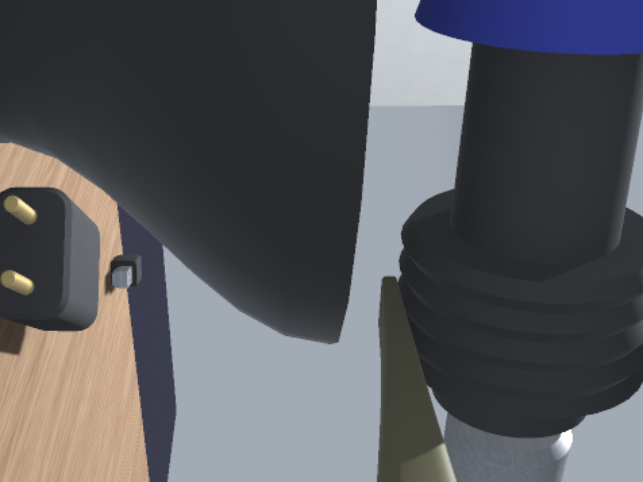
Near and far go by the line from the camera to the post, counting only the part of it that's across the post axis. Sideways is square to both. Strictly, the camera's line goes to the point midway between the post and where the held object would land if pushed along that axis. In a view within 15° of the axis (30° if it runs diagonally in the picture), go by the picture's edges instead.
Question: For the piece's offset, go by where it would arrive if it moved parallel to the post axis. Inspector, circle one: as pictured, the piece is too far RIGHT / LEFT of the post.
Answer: Left

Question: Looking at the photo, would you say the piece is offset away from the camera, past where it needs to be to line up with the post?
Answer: No

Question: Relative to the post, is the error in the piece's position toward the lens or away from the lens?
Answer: Toward the lens

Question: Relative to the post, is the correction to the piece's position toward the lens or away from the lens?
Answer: Away from the lens

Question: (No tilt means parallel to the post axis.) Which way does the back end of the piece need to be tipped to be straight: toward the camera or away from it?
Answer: The back end needs to be tipped toward the camera.

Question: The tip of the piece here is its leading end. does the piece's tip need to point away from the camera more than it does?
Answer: yes

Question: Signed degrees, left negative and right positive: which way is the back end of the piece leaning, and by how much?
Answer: -2°

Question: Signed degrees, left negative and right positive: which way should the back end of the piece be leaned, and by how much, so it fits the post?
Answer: +2°

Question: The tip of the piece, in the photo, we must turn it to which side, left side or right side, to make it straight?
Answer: left
